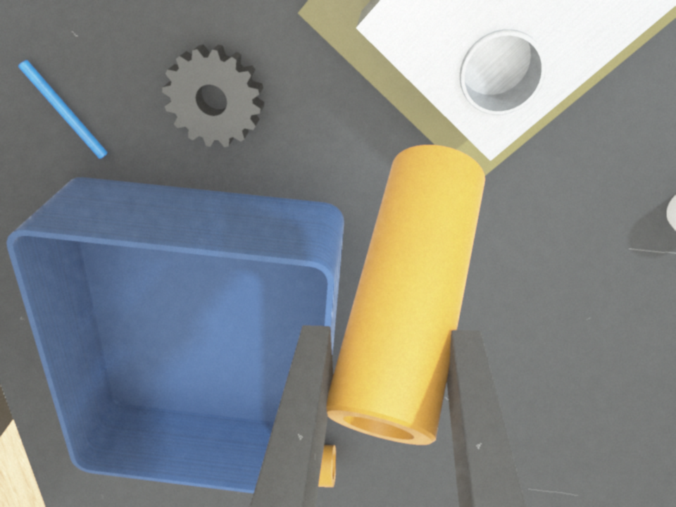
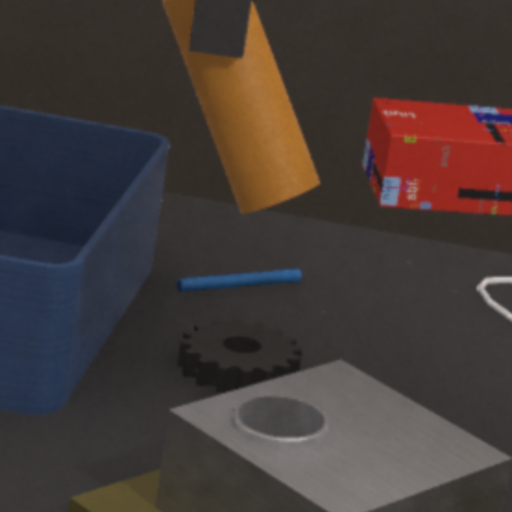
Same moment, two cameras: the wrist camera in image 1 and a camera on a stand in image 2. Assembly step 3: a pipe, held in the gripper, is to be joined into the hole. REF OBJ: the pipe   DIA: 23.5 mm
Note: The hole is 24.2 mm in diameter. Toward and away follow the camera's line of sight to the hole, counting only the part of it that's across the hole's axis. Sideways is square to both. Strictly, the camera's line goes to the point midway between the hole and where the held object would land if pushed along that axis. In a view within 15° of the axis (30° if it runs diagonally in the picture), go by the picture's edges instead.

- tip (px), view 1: (437, 175)
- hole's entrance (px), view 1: (502, 74)
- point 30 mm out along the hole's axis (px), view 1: (519, 105)
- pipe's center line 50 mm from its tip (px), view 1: (393, 362)
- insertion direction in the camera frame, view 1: [0.09, -0.54, 0.84]
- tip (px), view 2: (280, 197)
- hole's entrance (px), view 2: (281, 416)
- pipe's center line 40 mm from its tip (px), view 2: (231, 64)
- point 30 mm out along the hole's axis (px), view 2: (296, 316)
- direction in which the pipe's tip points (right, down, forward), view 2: [0.35, 0.94, 0.00]
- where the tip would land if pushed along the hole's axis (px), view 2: (253, 375)
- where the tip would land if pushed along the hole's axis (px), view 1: (428, 105)
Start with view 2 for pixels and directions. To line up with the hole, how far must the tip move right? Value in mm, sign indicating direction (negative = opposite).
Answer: 9.5
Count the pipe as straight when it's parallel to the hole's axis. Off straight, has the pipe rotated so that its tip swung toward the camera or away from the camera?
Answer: Toward the camera
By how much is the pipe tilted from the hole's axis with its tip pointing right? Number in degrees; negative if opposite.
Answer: 29
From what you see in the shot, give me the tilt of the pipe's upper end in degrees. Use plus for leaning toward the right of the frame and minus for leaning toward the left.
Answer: -29°
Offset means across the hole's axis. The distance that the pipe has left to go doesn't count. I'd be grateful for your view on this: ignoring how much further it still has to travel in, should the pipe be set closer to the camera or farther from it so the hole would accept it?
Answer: closer
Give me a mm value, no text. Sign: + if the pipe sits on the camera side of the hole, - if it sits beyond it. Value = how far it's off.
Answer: -23.3
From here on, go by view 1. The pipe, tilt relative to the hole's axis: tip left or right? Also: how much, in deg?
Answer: right, 22°
